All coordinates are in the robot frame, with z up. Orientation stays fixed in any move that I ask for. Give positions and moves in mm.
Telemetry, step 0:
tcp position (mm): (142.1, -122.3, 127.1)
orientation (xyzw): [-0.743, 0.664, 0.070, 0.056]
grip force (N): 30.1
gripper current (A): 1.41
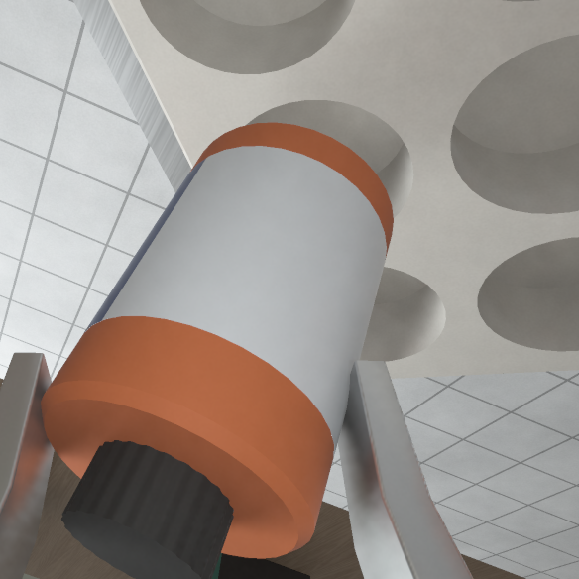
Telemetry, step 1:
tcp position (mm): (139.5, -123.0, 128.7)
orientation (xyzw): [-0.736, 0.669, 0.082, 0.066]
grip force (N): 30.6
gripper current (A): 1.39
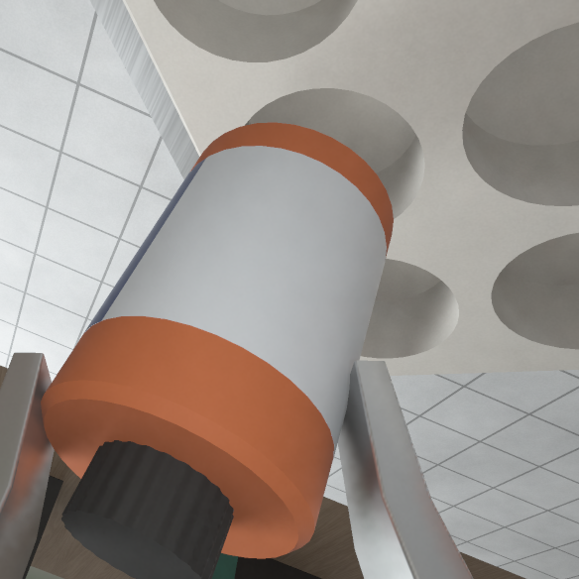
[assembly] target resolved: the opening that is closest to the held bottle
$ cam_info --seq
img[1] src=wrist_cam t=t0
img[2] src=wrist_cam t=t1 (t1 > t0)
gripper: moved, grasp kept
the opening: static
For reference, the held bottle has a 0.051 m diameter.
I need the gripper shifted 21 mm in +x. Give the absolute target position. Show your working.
Now at (139.5, -123.0, 128.7)
Move by (21.0, 0.0, 0.0)
x: 139.5 + 21.0 = 160.5
y: -123.0 + 0.0 = -123.0
z: 128.7 + 0.0 = 128.7
Final answer: (160.5, -123.0, 128.7)
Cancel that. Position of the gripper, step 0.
(142.1, -122.3, 127.1)
